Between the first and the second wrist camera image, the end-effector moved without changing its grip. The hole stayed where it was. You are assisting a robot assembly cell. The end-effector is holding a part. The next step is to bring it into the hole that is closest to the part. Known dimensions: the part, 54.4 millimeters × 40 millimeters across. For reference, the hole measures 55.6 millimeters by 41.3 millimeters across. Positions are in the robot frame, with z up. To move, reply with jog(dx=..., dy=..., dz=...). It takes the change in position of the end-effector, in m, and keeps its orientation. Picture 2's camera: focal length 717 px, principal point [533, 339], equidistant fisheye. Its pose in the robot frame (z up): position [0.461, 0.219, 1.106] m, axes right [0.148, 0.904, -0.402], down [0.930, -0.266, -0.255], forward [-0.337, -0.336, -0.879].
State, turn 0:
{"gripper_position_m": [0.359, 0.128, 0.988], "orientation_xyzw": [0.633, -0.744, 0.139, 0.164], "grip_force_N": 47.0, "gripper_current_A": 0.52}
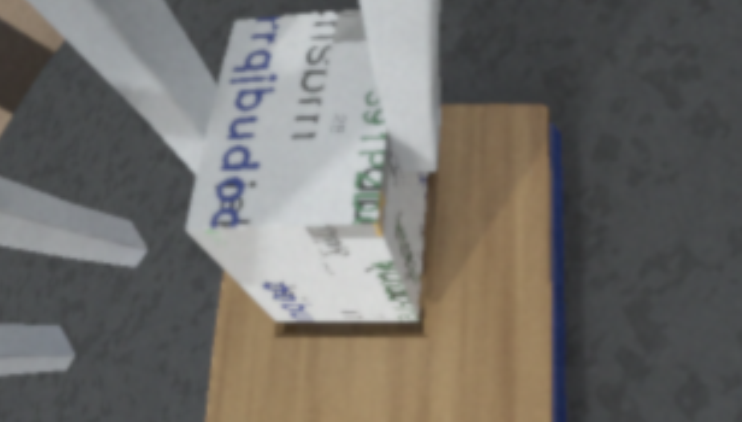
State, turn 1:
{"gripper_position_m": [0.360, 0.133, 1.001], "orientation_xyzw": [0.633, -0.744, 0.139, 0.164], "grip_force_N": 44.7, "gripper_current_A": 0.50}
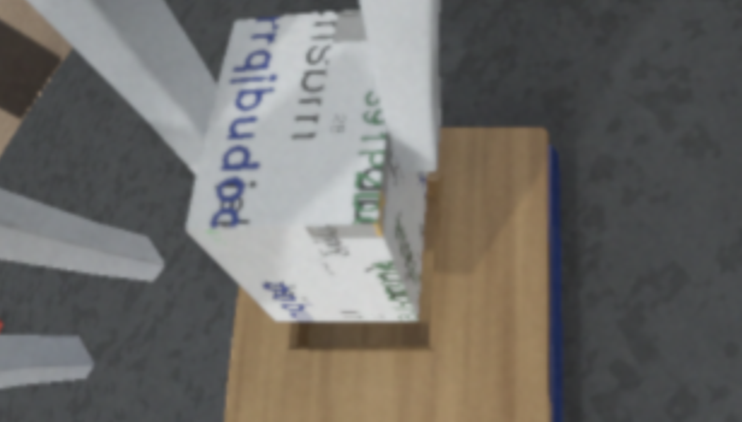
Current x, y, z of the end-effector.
[0.360, 0.133, 1.001]
